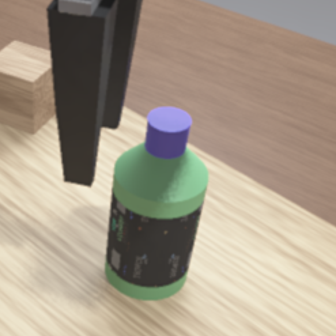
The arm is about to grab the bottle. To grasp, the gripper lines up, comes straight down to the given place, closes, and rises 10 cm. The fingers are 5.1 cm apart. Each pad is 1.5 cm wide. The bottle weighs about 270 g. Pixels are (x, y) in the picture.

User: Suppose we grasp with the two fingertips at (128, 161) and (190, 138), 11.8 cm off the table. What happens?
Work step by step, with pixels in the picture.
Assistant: Way in: clear.
The fingers overlap it by 2.2 cm from their tips.
Width at the pads: 2.8 cm
Once gripped, the pads press on it head-on.
Weight: about 270 g
Center of mass: (154, 216), 0.1 cm horizontally from the middle of where it's gripped
The pads can hold that.
Answer: It's held firmly, and lifts cleanly.
